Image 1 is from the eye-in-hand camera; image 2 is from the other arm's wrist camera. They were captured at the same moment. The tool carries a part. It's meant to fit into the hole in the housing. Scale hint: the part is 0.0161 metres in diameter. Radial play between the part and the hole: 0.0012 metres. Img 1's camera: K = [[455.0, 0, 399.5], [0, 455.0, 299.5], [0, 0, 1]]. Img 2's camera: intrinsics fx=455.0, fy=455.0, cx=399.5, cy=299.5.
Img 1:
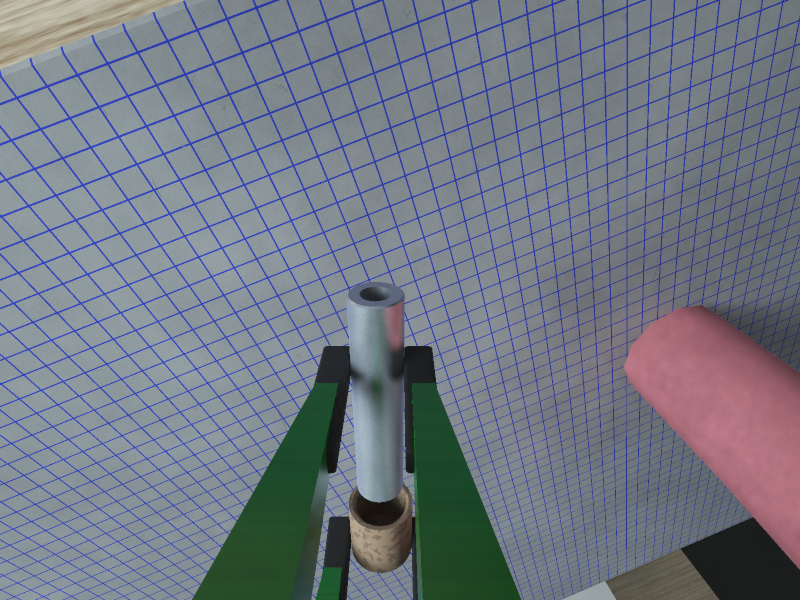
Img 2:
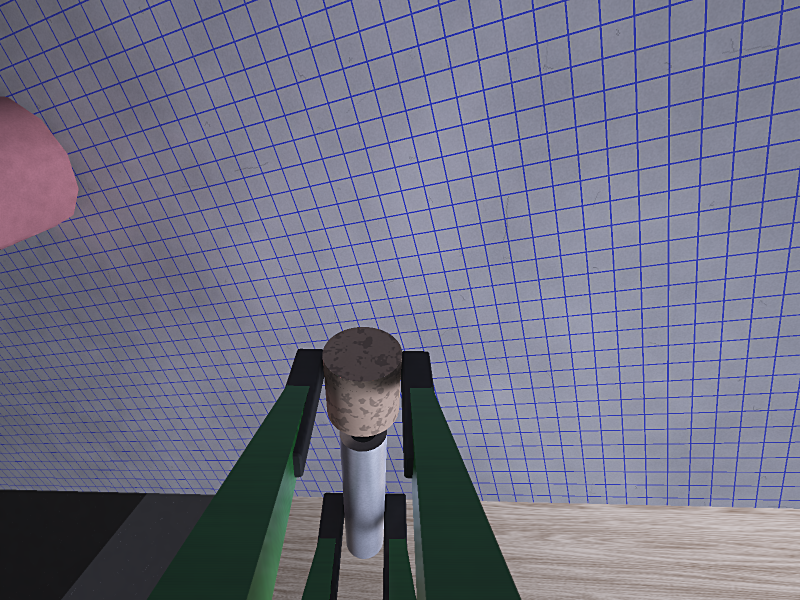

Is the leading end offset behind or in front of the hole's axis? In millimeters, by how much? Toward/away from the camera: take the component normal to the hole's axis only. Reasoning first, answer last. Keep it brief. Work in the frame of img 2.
Img 2: leading end at (363, 431), hole at (363, 406)
Img 1: leading end at (380, 482), hole at (380, 501)
Let g be the gap along the axis, d the offset away from img 2's camera, and s the offset to the right in img 2
s ≈ -0.1 mm
In img 2 it looks 7.9 mm out along the axis: 0.65 g - 0.76 d = 7.9
In img 1 it looks 5.9 mm out along the axis: 0.62 g + 0.78 d + 0.09 s = 5.9
Solving: g = 10.9 mm, d = -1.1 mm
Answer: 1.1 mm in front
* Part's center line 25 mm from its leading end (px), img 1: (378, 428)
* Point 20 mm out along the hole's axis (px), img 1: (379, 461)
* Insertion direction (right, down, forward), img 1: [0.00, 0.89, 0.46]
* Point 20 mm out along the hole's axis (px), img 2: (363, 444)
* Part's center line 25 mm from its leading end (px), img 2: (363, 474)
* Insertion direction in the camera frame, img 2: [0.04, -0.80, -0.59]
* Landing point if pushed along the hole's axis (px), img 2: (363, 409)
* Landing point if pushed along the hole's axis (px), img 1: (380, 503)

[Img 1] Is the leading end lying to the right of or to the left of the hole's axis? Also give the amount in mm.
0.0 mm
